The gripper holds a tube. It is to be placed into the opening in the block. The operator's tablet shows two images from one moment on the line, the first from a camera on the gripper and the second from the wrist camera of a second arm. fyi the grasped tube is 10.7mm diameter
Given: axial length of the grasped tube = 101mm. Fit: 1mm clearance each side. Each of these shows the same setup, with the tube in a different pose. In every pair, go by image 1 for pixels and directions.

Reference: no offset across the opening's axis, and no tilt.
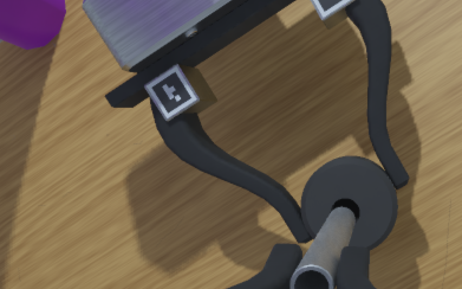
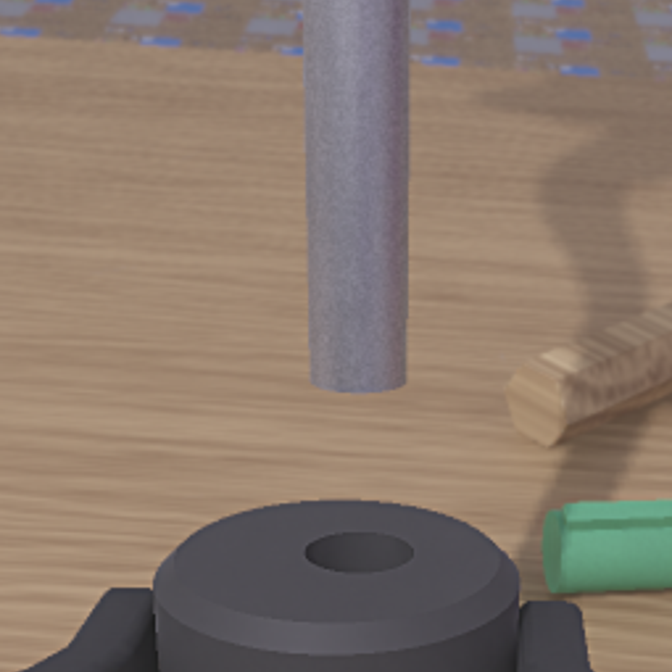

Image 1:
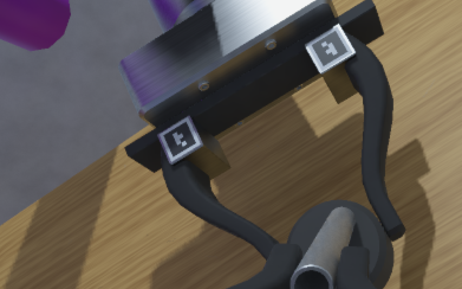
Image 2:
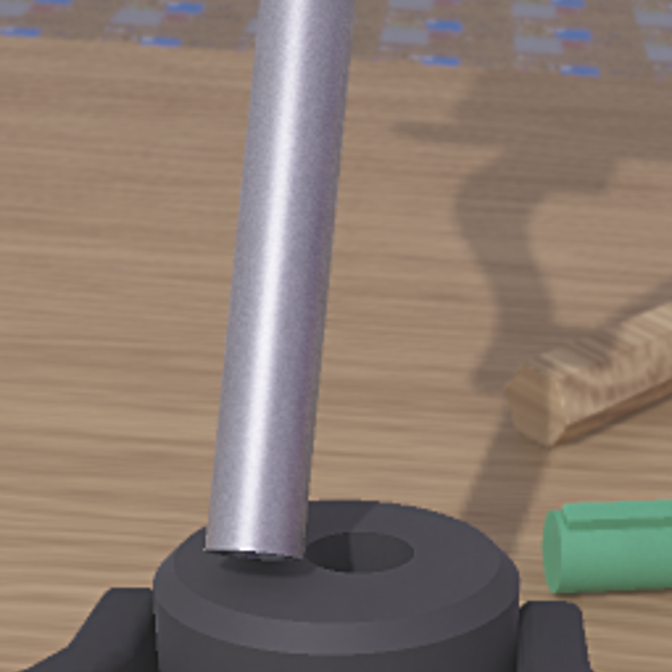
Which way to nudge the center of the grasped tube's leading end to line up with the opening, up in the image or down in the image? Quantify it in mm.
Down, 12.5 mm
